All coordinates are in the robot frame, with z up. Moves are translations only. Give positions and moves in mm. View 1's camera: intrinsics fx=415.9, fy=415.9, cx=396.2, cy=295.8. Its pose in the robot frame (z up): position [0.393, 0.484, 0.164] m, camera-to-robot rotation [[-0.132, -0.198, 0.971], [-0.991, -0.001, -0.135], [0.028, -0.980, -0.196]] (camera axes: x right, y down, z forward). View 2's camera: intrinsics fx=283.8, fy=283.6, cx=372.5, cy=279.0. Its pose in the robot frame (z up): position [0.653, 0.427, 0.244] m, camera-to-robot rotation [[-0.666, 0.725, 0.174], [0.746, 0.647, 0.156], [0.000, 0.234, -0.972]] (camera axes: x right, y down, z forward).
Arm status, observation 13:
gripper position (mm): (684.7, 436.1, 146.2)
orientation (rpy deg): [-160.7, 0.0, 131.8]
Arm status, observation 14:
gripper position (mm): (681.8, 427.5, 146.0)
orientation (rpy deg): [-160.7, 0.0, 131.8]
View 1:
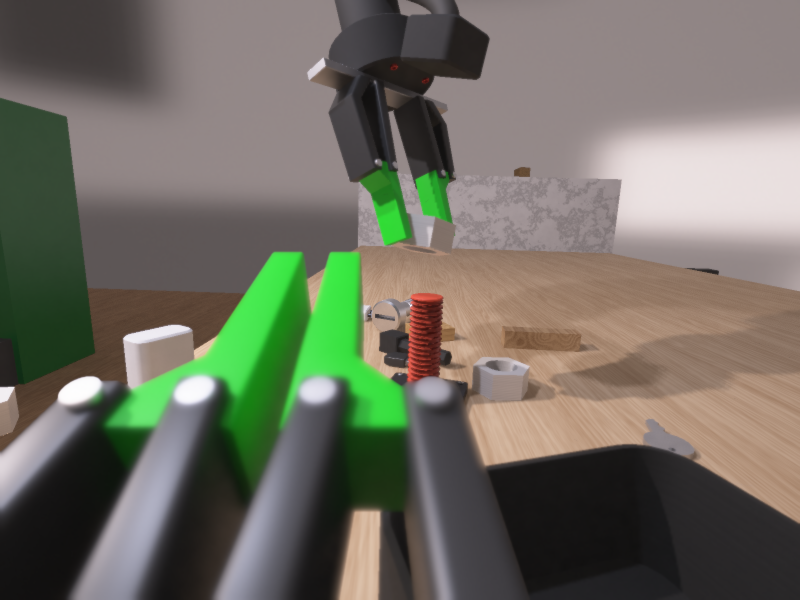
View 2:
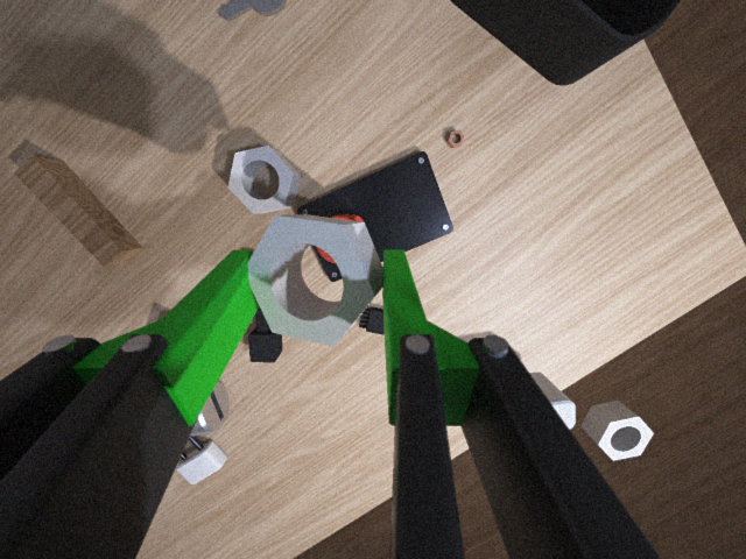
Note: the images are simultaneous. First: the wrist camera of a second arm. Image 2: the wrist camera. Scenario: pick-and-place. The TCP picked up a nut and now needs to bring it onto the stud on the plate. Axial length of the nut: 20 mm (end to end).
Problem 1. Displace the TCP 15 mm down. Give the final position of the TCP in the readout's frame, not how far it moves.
(681.8, 427.5, 131.0)

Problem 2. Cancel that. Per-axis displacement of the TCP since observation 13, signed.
(-2.9, -8.6, -0.2)

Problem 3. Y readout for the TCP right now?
427.5
